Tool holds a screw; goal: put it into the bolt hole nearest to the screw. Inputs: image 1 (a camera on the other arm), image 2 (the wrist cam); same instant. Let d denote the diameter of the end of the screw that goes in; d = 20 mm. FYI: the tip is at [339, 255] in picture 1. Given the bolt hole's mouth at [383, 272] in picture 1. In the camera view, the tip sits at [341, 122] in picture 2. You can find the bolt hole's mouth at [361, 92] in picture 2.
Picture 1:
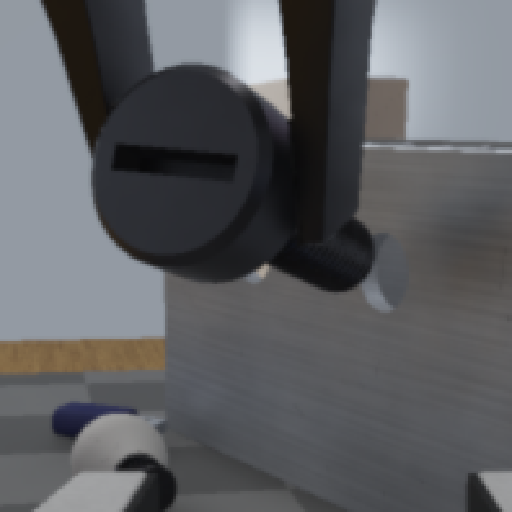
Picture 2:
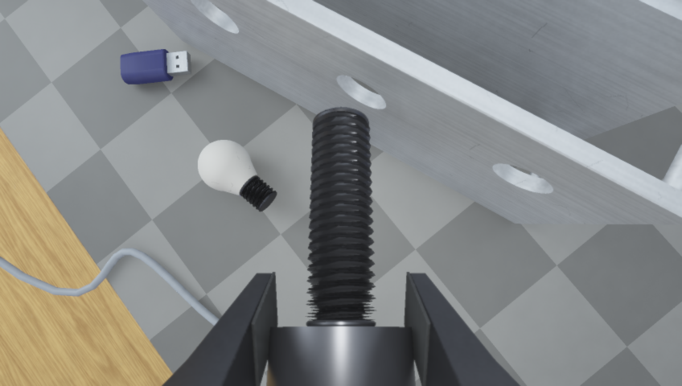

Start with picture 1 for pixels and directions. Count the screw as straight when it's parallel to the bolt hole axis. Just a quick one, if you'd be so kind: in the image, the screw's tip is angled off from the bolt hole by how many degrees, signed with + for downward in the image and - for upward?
+12.3°
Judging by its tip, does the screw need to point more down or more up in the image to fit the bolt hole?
up
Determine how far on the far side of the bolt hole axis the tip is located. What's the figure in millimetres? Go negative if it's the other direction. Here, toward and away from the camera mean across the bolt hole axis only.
-1
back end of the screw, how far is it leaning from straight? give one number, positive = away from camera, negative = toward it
-32.5°
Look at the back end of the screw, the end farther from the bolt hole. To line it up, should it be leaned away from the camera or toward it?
Away
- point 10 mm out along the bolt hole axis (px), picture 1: [352, 274]
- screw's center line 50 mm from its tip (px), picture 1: [252, 206]
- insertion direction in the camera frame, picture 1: [0.82, -0.13, 0.56]
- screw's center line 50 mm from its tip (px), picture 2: [341, 270]
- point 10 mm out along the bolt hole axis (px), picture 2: [347, 116]
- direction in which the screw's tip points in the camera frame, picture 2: [0.00, -0.93, 0.37]
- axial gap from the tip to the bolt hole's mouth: 14 mm
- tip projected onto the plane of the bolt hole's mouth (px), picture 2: [361, 87]
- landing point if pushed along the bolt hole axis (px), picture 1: [384, 252]
